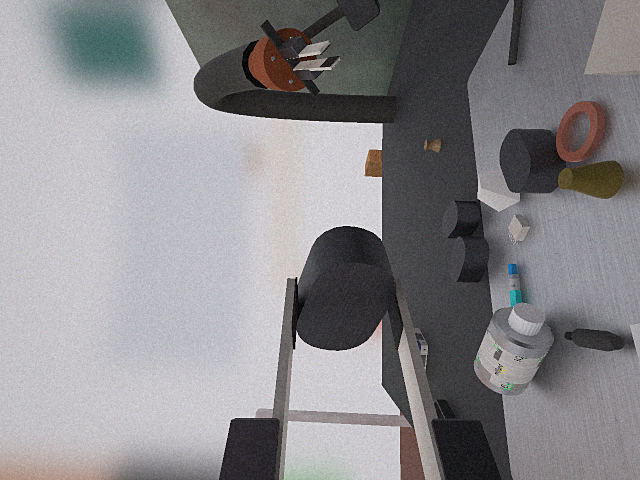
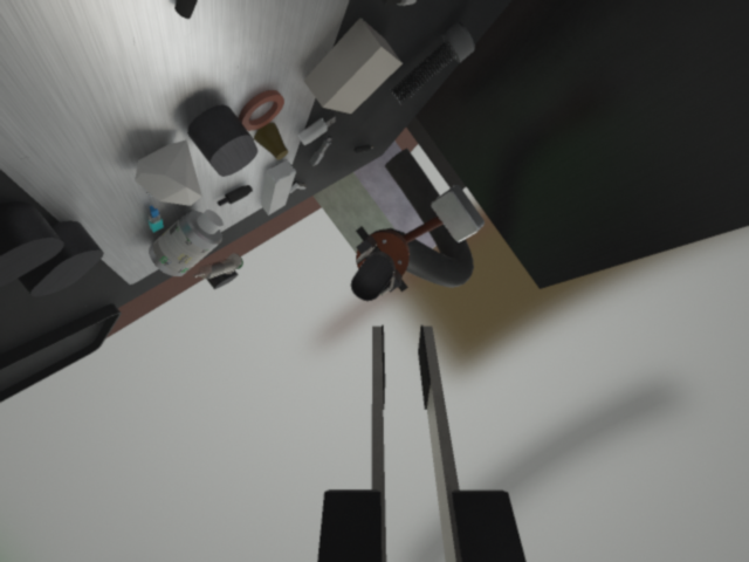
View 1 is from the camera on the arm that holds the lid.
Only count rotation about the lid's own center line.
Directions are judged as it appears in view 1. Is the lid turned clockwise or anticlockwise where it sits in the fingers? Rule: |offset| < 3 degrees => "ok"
clockwise

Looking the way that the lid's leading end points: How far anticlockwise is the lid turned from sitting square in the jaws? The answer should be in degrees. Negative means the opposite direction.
-17

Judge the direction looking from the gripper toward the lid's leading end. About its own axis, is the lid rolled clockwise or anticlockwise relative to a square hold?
clockwise
